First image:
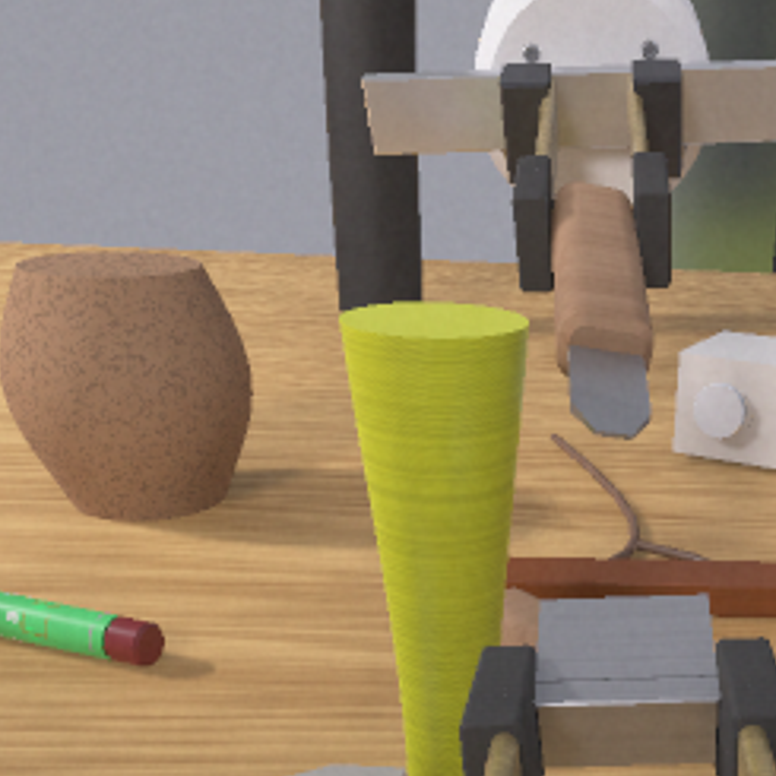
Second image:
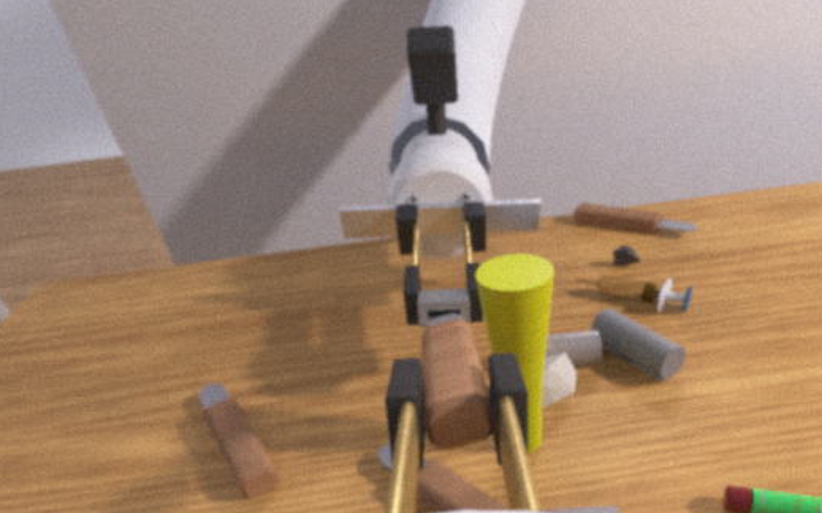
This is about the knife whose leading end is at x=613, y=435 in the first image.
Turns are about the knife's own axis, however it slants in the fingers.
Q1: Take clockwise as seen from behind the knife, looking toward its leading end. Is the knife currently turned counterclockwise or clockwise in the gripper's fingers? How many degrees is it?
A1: 13° counterclockwise
